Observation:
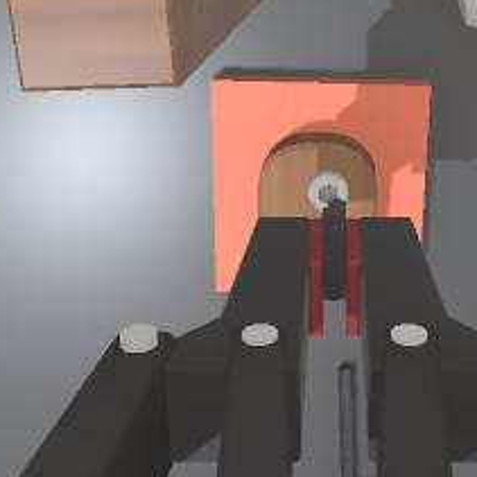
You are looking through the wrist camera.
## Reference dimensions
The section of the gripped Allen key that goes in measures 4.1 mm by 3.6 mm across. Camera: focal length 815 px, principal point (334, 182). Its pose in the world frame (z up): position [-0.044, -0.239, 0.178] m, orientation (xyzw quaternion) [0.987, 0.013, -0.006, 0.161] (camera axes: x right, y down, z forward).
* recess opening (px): (328, 194)
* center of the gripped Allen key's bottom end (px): (337, 206)
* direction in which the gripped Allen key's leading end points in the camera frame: [0.02, -0.32, 0.95]
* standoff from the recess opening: 2.9 mm
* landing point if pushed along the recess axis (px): (337, 201)
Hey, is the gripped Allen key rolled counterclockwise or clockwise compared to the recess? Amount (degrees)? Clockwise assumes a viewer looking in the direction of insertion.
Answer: Unclear from this view: probably between 19° clockwise and 10° counterclockwise. A closer look or another angle would help.
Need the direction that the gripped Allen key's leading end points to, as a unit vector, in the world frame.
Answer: [0.00, 0.00, -1.00]
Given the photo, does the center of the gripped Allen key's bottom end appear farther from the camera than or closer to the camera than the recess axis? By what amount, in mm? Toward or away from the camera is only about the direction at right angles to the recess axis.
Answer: 1.4 mm farther
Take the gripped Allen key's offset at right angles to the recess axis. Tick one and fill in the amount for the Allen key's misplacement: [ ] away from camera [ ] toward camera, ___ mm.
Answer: Away from camera, 1.4 mm
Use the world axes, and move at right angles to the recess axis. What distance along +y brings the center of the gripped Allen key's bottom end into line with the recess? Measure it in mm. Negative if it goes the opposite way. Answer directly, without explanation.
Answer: 1.5
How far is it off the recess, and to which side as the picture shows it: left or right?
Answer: 1.9 mm to the right
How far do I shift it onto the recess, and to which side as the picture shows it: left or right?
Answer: 1.9 mm to the left
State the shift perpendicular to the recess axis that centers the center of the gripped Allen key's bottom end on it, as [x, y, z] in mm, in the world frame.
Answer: [-1.9, 1.5, 0.0]
